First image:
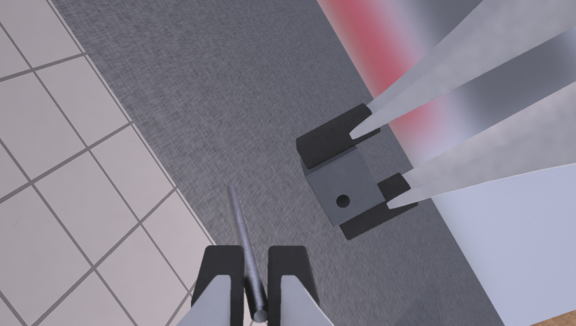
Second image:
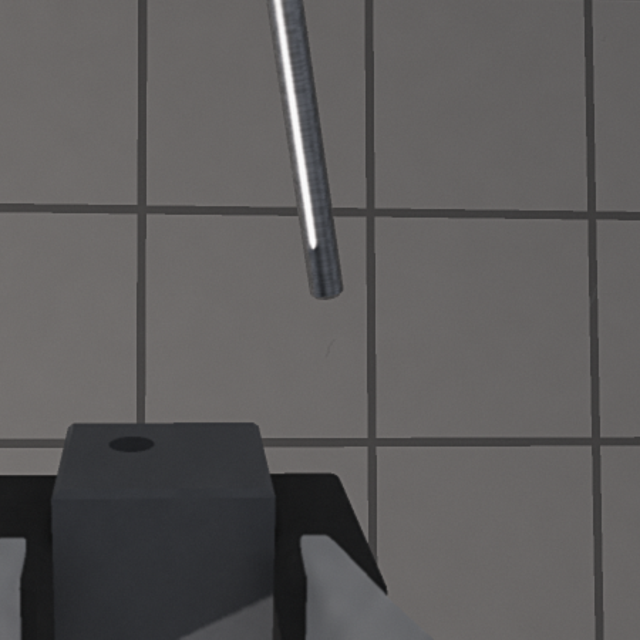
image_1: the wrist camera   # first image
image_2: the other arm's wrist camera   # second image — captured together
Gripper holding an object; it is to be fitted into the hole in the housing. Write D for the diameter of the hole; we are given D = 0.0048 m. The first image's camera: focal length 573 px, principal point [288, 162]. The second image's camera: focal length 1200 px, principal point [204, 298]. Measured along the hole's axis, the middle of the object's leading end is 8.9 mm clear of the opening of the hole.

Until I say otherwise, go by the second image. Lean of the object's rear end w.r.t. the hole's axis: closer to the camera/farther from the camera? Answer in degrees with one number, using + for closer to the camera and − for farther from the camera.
4

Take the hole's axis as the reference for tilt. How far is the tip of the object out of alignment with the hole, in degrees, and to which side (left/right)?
10 degrees, right

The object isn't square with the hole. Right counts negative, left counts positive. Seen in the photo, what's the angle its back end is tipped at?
10°

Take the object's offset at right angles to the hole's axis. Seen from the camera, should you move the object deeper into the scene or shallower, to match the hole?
Shallower

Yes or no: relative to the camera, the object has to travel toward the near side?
Yes
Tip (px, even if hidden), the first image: [230, 189]
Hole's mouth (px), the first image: [343, 201]
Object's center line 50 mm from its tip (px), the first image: [249, 267]
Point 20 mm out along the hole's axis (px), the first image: [352, 219]
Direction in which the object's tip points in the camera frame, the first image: [-0.18, -0.33, 0.93]
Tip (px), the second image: [327, 296]
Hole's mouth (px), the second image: [131, 444]
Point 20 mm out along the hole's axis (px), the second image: [129, 256]
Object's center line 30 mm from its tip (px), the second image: [293, 61]
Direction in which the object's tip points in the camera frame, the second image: [0.17, 0.94, 0.29]
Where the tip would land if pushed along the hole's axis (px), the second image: [325, 363]
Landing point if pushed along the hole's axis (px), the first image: [232, 182]

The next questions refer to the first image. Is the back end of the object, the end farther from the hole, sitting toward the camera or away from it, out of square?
Away from it

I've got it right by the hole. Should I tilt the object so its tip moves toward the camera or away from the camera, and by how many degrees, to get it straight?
Tip away from the camera, 8°
